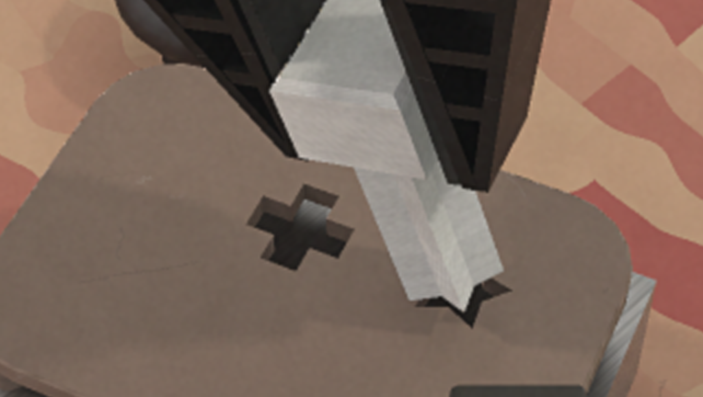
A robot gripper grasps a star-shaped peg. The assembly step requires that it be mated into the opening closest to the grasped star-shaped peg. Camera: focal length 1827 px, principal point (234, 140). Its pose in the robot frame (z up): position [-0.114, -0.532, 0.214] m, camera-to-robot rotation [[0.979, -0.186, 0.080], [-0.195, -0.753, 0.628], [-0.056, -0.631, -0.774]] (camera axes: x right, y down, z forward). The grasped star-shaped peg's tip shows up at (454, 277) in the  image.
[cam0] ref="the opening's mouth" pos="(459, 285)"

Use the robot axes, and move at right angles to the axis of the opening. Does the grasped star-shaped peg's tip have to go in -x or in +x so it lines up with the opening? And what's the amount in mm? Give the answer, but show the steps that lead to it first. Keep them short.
Move right ≈ 0.7 mm, along [0.95, -0.32, 0.00]
Move away from the camera ≈ 1.7 mm, along [0.32, 0.95, 0.00]
x: 0.7 × 0.95 + 1.7 × 0.32 = 1.2 mm
Final answer: 1.2 mm +x
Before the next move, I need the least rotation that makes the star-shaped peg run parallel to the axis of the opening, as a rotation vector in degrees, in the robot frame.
[8, 14, 0]
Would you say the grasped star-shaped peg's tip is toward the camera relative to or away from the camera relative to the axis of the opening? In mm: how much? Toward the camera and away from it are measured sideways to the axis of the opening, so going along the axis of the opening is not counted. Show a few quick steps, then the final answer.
Leading end at (454, 277), opening at (459, 285)
Gap along the axis ≈ 4.2 mm
Pushed straight in, it lands at (452, 297)
Its miss has a component of 12.3 px toward the camera
Scale that way ≈ 7.04 px/mm
Offset = 12.3 / 7.04 = 1.7 mm
Final answer: 1.7 mm toward
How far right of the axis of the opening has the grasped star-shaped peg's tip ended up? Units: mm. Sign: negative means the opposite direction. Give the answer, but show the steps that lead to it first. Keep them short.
Leading end at (454, 277), opening at (459, 285)
Gap along the axis ≈ 4.2 mm
Pushed straight in, it lands at (452, 297)
Its miss has a component of 5.8 px left
Scale that way ≈ 8.58 px/mm
Offset = 5.8 / 8.58 = 0.7 mm
Final answer: -0.7
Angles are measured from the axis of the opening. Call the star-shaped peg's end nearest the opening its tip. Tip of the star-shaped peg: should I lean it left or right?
Left.
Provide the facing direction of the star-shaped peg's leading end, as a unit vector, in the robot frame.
[0.24, -0.15, -0.96]
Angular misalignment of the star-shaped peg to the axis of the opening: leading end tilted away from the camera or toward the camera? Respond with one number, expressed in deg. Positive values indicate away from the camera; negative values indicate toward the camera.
-4
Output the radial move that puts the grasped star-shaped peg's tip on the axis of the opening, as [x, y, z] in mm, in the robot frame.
[1.2, 1.4, 0.0]
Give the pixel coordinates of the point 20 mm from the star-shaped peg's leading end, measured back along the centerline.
(409, 162)
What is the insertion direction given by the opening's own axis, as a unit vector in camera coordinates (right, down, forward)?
[0.06, 0.63, 0.77]
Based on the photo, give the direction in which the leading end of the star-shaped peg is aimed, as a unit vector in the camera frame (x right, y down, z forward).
[0.32, 0.67, 0.67]
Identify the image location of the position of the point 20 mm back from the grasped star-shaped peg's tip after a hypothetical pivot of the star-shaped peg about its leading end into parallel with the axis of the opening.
(461, 169)
